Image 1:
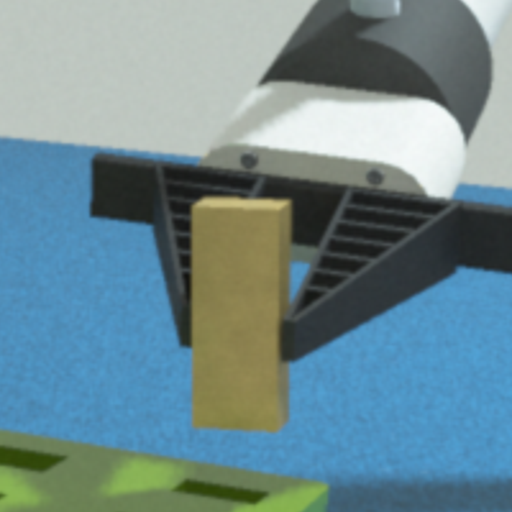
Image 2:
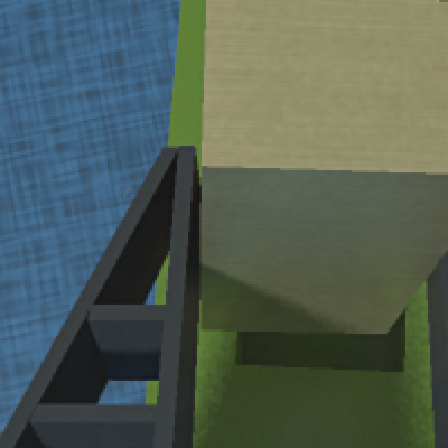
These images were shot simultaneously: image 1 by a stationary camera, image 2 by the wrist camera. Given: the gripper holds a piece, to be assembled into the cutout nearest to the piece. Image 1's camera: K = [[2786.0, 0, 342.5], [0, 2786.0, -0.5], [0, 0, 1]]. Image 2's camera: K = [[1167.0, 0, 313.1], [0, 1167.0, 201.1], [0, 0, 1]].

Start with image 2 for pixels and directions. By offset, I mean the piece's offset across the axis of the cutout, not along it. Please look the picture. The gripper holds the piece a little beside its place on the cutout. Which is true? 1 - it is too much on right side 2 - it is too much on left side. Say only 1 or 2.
2
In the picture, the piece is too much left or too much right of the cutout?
Too much left
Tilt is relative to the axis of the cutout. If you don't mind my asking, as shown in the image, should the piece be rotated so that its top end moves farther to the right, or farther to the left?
Its top end should move 5° farther to the left.
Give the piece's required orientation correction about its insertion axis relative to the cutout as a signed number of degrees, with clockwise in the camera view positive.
3°
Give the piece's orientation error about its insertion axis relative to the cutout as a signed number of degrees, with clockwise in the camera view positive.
-3°
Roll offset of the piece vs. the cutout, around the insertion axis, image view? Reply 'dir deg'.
ccw 3
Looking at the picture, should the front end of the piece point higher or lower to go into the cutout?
higher
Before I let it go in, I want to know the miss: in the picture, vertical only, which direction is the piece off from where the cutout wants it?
Up
